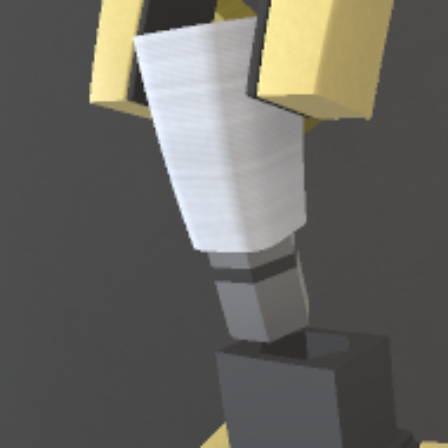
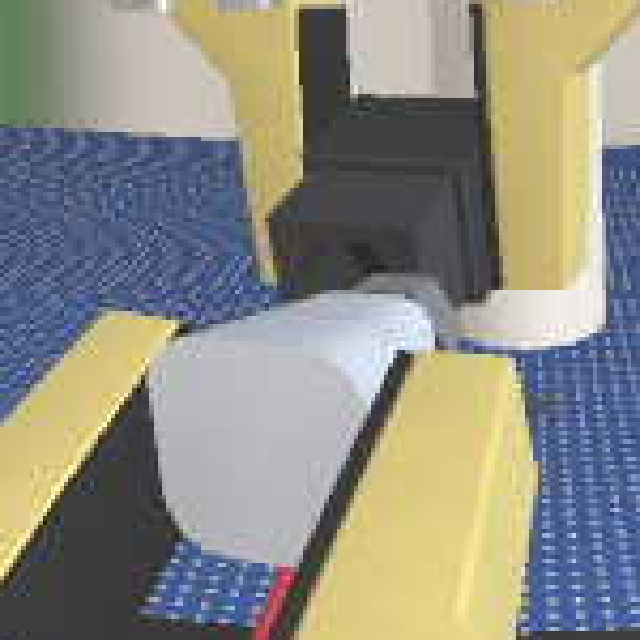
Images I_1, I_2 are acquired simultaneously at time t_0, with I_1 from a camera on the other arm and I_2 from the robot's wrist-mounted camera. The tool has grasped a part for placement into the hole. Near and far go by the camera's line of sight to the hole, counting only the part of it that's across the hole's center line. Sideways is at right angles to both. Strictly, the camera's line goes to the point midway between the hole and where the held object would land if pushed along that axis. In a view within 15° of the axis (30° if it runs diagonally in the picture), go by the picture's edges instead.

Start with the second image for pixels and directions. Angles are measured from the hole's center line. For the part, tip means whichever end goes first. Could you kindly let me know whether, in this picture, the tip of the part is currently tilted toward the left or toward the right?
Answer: The tip is tilted toward the right.

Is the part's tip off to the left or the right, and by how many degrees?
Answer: The right, 7°

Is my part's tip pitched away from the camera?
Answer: Yes.

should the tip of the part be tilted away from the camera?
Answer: no

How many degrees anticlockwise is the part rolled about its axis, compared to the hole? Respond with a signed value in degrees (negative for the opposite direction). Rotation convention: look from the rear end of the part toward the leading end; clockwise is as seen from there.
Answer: 0

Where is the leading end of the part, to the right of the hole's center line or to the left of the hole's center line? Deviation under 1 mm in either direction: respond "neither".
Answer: right

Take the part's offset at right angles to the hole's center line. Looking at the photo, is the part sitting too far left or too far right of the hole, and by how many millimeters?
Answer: Too far right, 7 mm

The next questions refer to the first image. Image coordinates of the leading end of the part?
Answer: (271, 321)

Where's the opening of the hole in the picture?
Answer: (304, 344)

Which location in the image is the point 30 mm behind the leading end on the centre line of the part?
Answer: (223, 69)

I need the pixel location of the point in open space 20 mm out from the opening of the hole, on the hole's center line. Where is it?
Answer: (297, 166)

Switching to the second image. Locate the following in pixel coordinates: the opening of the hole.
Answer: (349, 288)

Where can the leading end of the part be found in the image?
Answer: (409, 324)

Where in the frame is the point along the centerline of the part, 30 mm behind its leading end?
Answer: (288, 433)

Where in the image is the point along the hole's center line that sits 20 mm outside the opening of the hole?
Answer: (269, 401)

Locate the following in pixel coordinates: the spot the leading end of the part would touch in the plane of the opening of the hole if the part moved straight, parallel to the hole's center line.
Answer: (414, 316)

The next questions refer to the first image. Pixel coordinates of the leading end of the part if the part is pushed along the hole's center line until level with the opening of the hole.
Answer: (272, 333)

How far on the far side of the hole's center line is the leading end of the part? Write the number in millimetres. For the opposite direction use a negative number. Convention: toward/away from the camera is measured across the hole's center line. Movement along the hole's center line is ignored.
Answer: 6

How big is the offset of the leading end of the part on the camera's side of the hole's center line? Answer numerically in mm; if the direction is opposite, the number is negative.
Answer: -6
